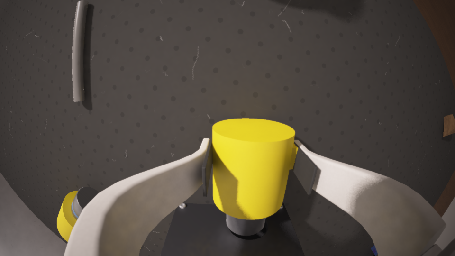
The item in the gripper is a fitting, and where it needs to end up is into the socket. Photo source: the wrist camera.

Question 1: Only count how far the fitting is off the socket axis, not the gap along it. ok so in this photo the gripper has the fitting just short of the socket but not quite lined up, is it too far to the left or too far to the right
too far to the left
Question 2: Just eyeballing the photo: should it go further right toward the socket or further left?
It should go further right.
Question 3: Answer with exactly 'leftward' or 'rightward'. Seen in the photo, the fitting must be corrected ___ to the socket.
rightward
